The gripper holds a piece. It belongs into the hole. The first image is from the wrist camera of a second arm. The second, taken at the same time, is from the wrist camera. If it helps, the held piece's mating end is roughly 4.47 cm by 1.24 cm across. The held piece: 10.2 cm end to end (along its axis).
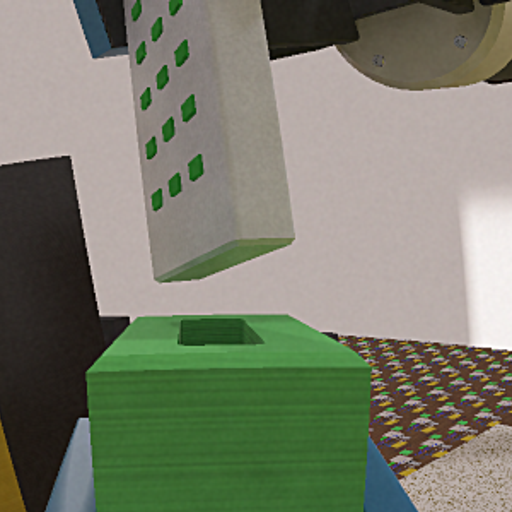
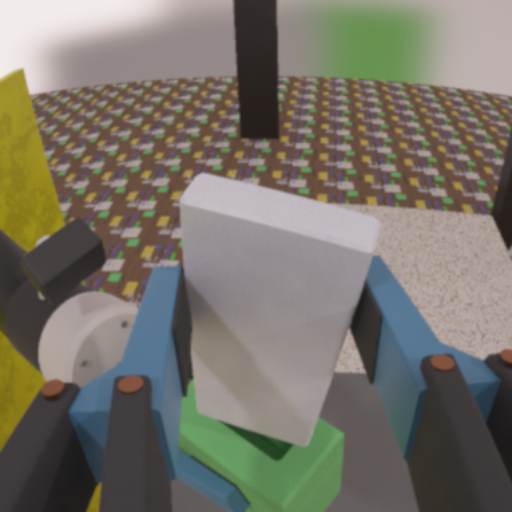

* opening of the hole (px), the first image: (215, 329)
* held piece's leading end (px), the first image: (215, 265)
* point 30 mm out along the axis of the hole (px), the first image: (214, 170)
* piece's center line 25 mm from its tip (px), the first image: (201, 147)
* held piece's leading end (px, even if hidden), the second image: (255, 417)
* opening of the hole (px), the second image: (245, 419)
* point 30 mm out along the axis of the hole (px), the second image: (233, 382)
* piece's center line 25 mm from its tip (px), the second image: (259, 385)
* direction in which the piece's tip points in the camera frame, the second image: [-0.09, 0.60, 0.79]
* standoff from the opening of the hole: 12.0 mm
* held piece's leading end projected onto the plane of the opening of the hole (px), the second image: (259, 431)
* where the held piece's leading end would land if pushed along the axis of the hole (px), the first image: (216, 325)

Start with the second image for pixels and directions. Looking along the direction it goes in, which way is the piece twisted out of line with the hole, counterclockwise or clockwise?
It's twisted 22° counterclockwise out of line.

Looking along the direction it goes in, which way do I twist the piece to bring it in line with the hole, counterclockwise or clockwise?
Twist it 22° clockwise.

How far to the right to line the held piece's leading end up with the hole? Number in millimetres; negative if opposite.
-4.3

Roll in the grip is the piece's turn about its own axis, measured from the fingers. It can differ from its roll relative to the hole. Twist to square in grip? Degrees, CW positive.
-22°

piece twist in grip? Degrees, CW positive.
+22°

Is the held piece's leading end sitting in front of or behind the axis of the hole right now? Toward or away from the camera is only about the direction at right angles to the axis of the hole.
in front

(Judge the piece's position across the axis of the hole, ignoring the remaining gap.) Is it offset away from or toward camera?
Toward

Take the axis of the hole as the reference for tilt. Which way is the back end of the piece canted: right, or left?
It's canted right.

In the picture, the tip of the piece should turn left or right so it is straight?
right

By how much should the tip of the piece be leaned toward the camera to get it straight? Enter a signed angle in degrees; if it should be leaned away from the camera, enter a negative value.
3°

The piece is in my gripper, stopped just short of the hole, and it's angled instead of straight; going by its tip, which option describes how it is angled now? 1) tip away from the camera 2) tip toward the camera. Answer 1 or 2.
1

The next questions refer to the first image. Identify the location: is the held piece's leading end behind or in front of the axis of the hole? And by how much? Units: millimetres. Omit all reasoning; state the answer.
behind, 8.1 mm

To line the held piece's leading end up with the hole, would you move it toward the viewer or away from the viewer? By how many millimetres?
toward, 8.1 mm

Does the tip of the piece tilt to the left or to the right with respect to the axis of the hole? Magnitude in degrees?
right, 7°
